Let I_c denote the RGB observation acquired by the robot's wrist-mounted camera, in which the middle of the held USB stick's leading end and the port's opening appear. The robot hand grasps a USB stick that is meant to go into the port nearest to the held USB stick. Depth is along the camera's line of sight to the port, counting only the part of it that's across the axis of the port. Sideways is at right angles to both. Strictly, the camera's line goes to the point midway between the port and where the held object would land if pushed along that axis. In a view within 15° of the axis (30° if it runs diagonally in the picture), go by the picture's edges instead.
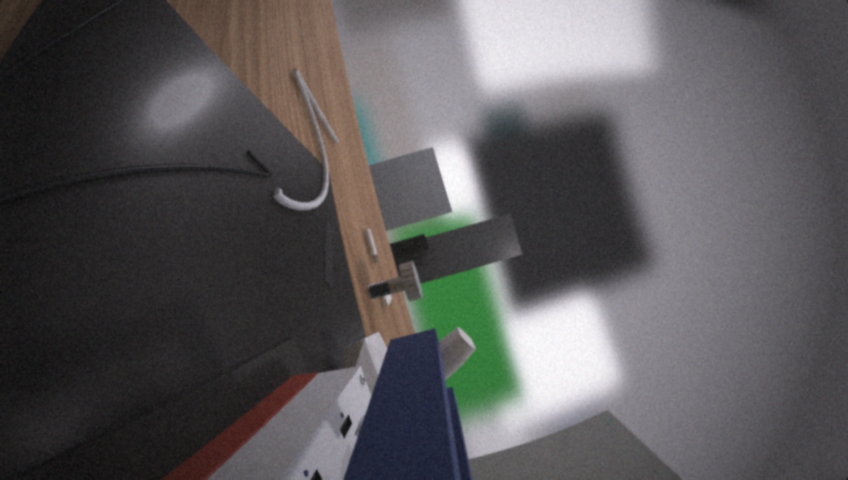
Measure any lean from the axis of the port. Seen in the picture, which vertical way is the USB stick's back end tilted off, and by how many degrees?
Up, 26°
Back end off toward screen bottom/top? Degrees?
Toward screen top, 26°
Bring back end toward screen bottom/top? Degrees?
Toward screen bottom, 26°
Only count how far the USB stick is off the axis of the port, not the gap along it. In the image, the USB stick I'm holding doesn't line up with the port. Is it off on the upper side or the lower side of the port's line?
lower
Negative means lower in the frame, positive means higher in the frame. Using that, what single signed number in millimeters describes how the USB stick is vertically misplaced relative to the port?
-2.0 mm
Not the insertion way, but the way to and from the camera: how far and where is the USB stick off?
2.8 mm too close to the camera
